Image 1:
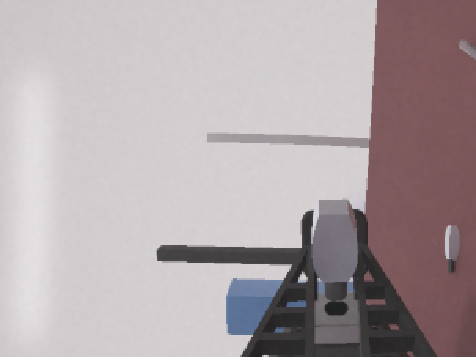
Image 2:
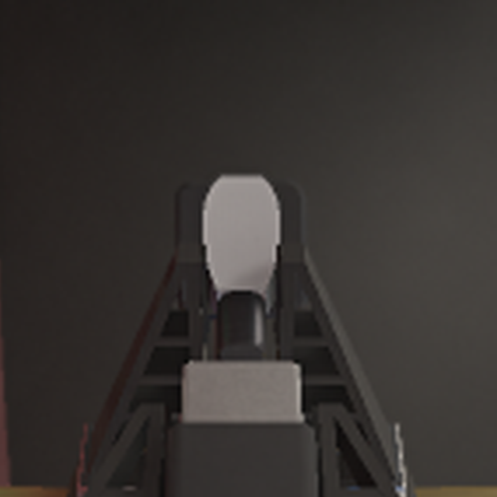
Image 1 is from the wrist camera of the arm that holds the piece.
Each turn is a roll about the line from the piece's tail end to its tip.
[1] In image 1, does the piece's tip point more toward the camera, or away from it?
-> Away

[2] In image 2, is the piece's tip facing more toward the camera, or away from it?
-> Toward
